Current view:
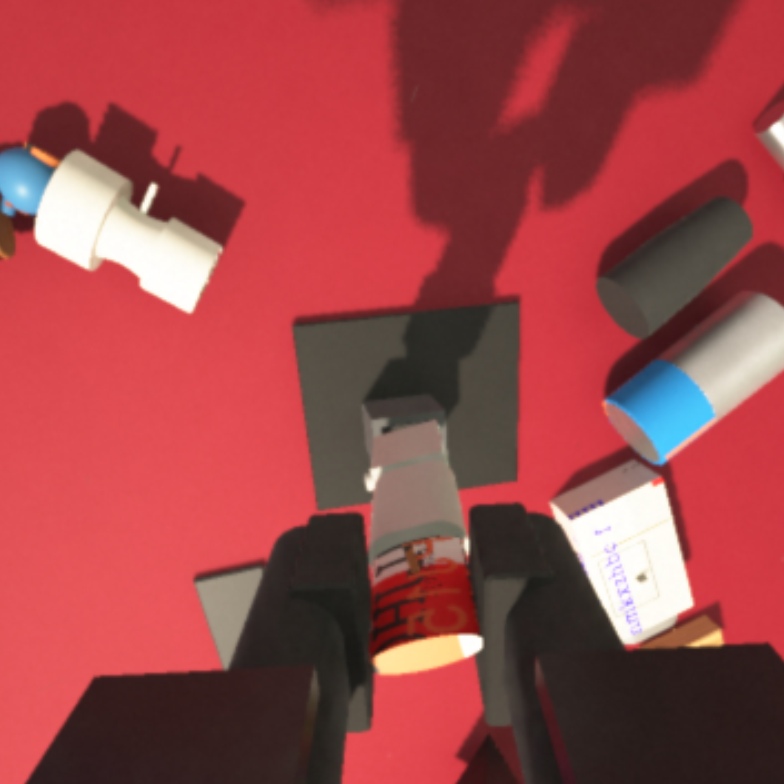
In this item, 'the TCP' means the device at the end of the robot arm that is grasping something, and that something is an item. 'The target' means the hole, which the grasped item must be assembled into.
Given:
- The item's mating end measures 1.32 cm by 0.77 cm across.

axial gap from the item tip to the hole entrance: 3.9 mm
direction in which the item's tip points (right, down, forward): [0.01, -0.42, 0.91]
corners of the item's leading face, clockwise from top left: (384, 434), (430, 421), (438, 446), (392, 459)
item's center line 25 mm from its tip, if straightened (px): (436, 475)
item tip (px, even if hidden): (411, 440)
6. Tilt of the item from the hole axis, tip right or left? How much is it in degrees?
12° right
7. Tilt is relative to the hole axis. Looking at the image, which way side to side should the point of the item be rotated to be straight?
Left
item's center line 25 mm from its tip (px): (413, 479)
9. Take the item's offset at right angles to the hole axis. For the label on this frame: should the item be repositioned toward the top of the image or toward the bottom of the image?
Bottom
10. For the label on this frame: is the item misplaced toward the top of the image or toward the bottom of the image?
Top
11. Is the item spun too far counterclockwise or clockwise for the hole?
Counterclockwise
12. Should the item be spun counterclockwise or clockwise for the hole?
Clockwise
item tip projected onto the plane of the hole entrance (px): (408, 435)
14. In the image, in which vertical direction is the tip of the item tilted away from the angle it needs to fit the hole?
Up
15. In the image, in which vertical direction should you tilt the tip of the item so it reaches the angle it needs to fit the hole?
Down
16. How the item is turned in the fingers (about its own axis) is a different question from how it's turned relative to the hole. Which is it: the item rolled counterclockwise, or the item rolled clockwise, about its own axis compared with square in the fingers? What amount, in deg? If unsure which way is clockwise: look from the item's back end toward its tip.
13° counterclockwise
